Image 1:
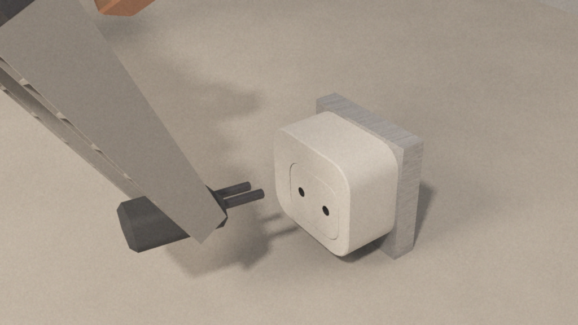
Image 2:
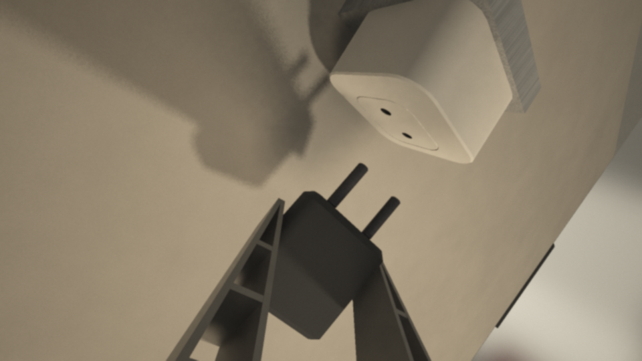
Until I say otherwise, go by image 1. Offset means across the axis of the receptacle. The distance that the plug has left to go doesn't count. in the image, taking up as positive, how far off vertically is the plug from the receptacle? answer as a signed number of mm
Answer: +16 mm

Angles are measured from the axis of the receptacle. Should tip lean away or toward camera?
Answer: away

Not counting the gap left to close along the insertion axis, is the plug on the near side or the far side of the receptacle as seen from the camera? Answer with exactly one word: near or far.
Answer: near

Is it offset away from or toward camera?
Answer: Toward

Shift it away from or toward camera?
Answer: Away

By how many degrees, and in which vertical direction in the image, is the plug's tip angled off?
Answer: 7° down

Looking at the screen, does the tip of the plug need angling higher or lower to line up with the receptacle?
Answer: Higher

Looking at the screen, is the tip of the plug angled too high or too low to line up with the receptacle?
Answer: Too low
